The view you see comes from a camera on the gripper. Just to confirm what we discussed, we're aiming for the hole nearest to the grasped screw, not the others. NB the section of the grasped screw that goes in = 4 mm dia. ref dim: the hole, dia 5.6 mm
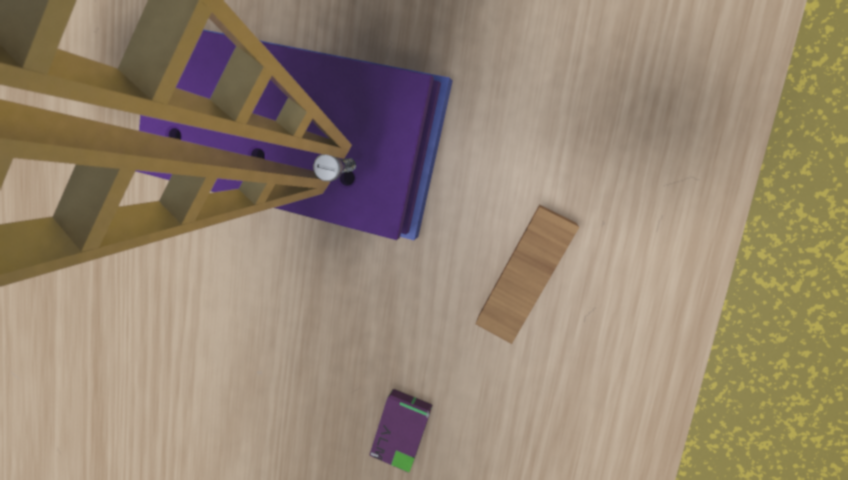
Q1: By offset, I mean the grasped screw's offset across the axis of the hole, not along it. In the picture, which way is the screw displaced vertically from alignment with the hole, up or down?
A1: Up
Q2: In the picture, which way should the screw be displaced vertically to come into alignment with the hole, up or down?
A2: Down
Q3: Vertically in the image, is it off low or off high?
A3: High
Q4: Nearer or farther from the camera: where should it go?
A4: farther
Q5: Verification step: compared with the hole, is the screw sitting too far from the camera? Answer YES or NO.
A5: NO
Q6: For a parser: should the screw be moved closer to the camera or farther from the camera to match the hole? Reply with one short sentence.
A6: It should be moved farther from the camera.
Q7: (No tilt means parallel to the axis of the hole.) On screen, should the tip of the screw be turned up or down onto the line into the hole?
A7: down
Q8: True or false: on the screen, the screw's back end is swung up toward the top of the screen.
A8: False
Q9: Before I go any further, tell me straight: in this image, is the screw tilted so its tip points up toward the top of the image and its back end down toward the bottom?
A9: Yes
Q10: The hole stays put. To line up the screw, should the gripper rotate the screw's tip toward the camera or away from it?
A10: Rotate the tip 3° toward the camera.
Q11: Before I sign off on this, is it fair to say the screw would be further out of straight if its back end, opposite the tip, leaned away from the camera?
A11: No
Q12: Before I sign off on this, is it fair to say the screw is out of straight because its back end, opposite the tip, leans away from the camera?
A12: No
